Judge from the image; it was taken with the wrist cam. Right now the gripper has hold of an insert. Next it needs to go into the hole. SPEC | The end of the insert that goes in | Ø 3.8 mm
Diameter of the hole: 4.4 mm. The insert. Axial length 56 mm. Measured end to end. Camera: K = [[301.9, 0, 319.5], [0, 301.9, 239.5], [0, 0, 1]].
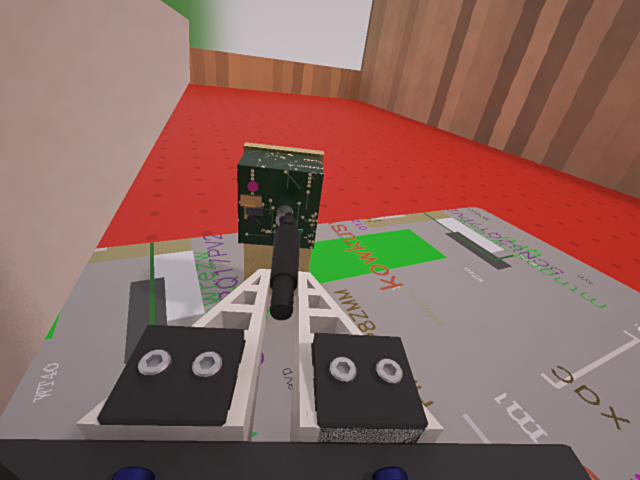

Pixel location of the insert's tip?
(289, 216)
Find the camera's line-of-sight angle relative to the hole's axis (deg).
28°
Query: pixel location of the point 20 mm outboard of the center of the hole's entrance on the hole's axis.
(281, 246)
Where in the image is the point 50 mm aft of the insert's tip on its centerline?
(282, 297)
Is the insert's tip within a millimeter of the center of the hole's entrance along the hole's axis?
yes
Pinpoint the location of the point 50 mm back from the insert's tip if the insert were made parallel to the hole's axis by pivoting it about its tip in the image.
(282, 297)
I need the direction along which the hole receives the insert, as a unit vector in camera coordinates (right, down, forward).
[-0.05, -0.52, 0.85]
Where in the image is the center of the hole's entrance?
(284, 220)
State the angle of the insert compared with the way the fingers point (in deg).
2°
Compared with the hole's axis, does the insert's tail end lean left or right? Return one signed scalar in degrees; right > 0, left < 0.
0
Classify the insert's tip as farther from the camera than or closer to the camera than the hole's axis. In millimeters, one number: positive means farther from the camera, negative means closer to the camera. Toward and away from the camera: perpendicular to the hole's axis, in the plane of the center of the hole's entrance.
-2.5
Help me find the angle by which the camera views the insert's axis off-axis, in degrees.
27°
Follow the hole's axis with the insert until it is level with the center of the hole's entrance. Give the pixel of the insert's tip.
(289, 215)
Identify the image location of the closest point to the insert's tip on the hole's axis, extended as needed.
(284, 220)
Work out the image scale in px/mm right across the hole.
2.4
